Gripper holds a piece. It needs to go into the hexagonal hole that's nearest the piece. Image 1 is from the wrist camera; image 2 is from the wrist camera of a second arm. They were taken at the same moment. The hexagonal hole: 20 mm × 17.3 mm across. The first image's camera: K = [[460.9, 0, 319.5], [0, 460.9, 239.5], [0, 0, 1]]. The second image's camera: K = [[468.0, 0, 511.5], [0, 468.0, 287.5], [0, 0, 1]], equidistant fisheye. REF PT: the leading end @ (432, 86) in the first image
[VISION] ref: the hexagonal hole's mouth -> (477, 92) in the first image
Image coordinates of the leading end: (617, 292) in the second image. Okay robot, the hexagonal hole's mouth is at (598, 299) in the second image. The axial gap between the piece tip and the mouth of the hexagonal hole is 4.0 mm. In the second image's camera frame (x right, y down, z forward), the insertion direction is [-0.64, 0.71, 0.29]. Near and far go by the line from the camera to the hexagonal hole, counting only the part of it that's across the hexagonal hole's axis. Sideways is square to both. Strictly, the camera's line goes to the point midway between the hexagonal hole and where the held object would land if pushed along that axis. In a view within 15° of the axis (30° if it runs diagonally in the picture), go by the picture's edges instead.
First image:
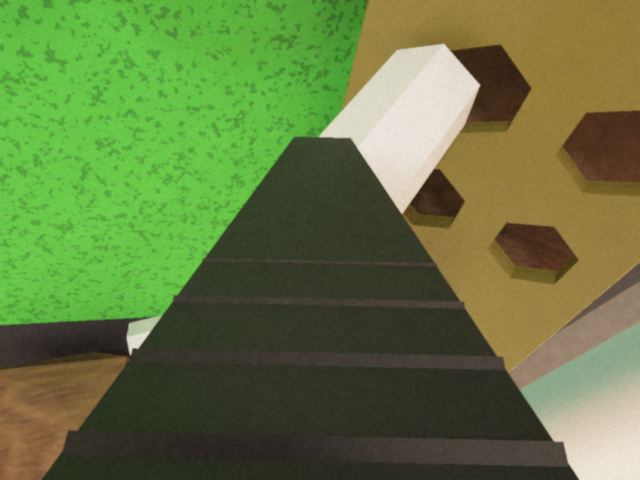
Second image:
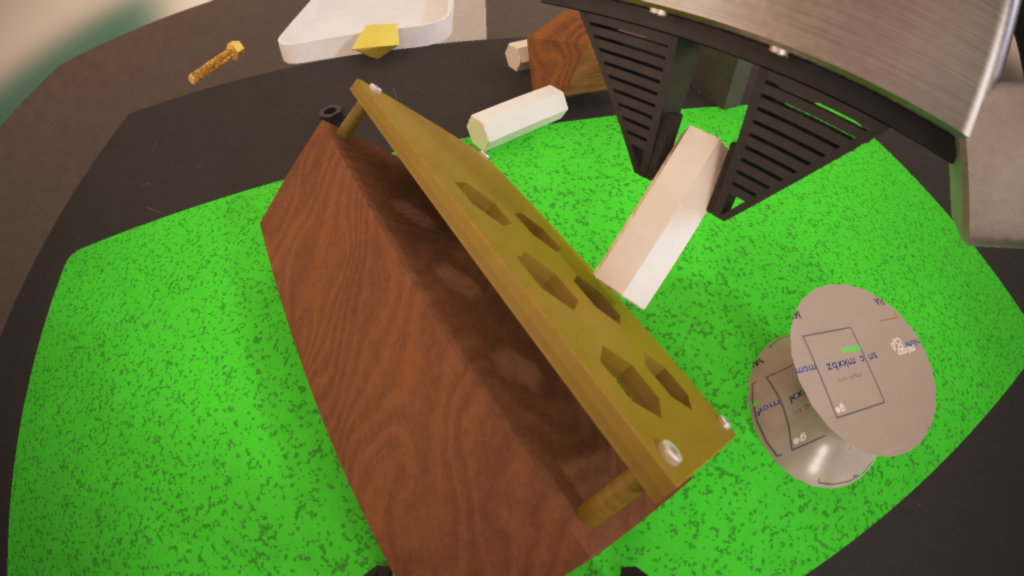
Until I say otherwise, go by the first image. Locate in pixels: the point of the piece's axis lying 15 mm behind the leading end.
(395, 133)
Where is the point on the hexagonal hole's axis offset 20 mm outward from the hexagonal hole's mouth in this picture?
(441, 141)
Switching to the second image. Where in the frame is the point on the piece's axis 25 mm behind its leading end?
(663, 220)
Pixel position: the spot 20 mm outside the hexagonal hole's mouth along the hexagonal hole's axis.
(647, 246)
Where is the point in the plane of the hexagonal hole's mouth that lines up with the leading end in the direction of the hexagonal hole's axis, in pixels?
(607, 302)
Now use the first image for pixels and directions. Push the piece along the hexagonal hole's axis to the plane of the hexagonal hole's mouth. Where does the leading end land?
(440, 78)
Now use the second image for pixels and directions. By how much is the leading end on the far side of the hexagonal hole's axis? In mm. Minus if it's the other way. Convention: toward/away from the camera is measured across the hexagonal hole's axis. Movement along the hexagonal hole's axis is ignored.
7.5
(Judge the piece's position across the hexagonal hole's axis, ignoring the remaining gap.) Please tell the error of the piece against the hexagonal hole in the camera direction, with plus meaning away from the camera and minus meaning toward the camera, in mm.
+7.5 mm
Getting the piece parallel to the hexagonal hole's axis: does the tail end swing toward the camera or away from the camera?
toward
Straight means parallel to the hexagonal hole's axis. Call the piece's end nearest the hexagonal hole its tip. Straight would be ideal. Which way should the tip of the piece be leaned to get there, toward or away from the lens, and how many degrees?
Away from the lens, 7°
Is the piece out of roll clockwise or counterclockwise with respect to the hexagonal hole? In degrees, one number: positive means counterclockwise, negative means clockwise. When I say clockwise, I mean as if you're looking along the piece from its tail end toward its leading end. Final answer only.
3
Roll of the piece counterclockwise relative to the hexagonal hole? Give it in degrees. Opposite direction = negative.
3
